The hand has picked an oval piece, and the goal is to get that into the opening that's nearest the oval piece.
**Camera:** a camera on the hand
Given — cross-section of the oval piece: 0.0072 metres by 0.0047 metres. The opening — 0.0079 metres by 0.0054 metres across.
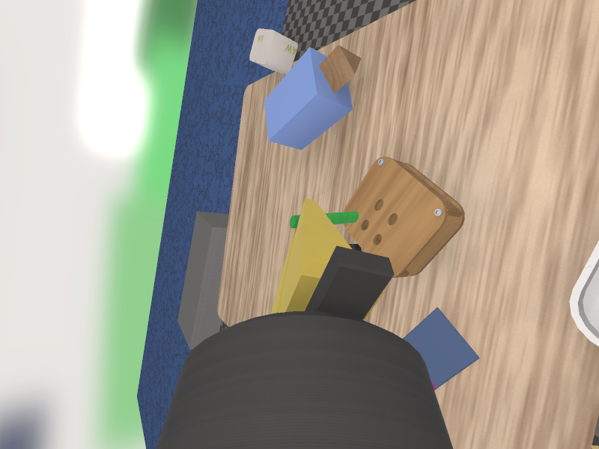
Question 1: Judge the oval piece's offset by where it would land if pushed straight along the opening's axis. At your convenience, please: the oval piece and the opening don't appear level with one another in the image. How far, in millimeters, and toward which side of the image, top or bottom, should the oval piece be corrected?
Toward the top, 1.3 mm
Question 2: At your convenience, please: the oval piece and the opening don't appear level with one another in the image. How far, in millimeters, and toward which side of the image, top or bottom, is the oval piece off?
Toward the bottom, 1.3 mm
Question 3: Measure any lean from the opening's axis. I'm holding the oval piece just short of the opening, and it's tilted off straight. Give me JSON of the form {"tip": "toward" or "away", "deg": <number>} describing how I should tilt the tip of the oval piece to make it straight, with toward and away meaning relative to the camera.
{"tip": "away", "deg": 6}
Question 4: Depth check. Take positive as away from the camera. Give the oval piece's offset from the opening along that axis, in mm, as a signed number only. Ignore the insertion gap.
+1.5
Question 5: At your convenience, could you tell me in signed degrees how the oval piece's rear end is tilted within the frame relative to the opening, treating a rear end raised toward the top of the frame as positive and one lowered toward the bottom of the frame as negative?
-9°
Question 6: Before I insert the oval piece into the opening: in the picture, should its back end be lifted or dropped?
Lifted
